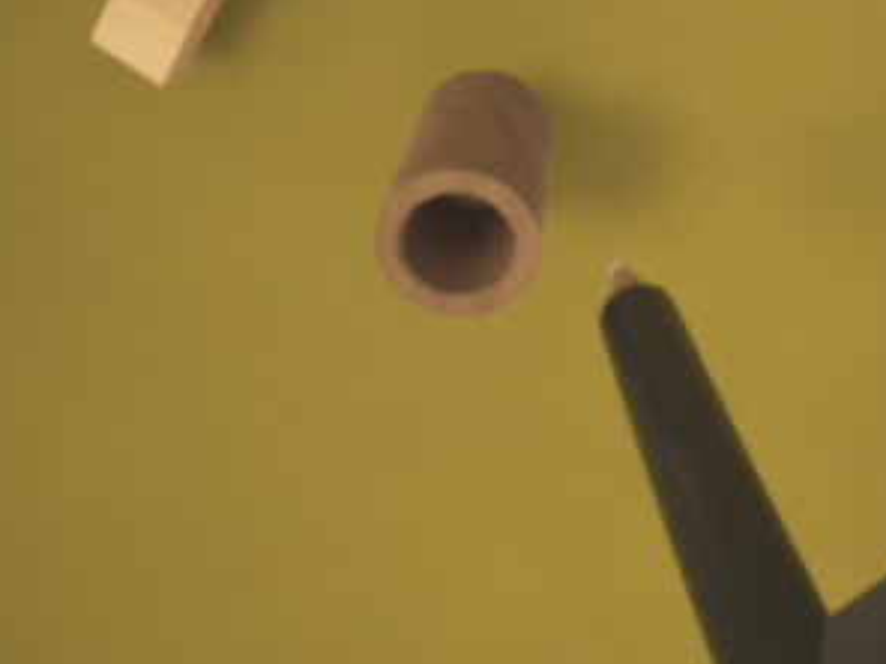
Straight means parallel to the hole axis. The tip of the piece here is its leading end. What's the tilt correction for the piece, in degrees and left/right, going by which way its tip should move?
6.6° right

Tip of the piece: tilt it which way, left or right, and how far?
6.6° to the right

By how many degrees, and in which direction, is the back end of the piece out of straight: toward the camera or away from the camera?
8.0°, toward the camera

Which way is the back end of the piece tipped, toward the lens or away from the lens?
Toward the lens

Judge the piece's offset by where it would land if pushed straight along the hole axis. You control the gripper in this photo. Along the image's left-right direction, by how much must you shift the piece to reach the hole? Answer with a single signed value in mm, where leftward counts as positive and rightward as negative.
+19.0 mm
